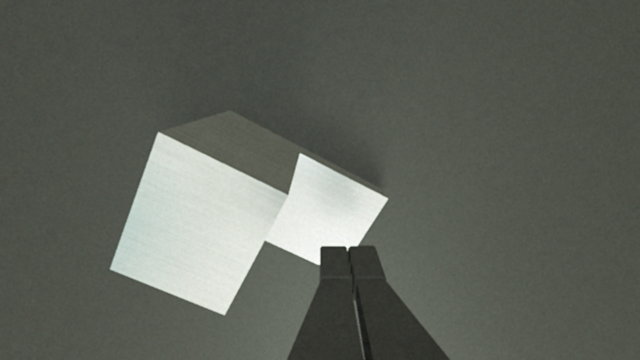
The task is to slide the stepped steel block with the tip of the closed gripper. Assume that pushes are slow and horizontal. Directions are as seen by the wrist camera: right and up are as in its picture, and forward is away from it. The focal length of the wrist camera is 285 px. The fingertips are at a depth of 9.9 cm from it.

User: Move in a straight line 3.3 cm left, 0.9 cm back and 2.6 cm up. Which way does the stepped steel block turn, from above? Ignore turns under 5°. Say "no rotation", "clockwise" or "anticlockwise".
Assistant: anticlockwise

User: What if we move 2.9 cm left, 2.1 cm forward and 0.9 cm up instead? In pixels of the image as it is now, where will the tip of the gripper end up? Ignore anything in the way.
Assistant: (272, 220)

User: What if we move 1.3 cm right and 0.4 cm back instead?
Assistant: (386, 259)

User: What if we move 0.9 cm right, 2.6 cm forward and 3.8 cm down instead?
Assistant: (361, 326)

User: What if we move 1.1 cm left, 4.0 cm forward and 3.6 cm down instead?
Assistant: (315, 307)
